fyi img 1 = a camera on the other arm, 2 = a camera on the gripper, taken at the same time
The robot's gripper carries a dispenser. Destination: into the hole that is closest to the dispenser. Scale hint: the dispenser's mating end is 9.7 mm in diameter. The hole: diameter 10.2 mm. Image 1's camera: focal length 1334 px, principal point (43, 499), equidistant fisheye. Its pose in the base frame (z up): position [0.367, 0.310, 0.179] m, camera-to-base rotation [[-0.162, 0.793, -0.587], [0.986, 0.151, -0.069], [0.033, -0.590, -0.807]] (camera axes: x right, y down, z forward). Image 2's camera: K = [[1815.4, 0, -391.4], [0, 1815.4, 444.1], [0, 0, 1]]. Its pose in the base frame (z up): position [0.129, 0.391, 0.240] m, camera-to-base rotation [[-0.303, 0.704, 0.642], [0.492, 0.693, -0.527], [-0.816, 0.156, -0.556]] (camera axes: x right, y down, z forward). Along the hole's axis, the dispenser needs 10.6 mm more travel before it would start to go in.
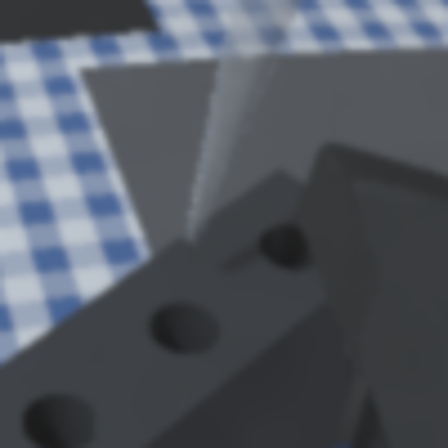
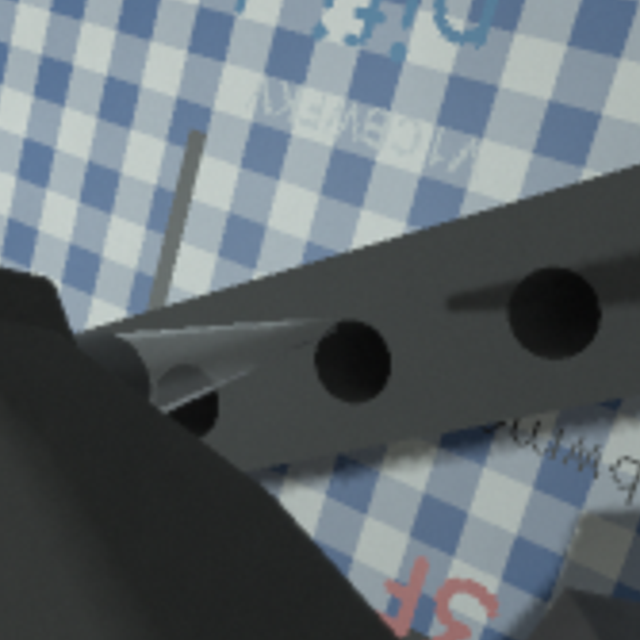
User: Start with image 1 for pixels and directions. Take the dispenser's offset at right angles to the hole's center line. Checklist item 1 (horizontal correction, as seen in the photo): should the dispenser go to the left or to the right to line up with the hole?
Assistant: Right
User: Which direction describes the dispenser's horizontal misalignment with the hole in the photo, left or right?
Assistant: Left
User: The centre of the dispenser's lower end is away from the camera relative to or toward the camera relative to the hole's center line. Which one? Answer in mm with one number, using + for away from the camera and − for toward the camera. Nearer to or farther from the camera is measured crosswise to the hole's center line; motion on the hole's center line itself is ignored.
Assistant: 6.9
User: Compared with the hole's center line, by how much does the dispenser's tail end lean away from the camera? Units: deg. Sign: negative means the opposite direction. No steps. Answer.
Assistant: 6
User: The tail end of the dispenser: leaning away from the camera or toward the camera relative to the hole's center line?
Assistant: away
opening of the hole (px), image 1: (184, 328)
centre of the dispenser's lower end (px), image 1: (192, 239)
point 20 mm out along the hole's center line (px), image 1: (201, 223)
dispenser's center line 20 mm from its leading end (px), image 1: (229, 121)
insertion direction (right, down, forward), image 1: [-0.03, 0.59, 0.81]
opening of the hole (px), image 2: (352, 362)
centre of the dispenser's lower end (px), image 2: (327, 325)
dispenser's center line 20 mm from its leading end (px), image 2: (244, 348)
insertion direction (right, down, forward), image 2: [0.82, -0.16, 0.56]
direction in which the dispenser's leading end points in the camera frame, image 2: [0.72, -0.16, 0.68]
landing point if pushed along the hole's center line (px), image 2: (381, 315)
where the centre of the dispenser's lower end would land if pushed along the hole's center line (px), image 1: (184, 293)
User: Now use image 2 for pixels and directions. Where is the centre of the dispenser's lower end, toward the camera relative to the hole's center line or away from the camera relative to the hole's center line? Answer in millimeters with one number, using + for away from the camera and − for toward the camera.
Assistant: -5.1
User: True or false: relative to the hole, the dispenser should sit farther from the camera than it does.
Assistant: True
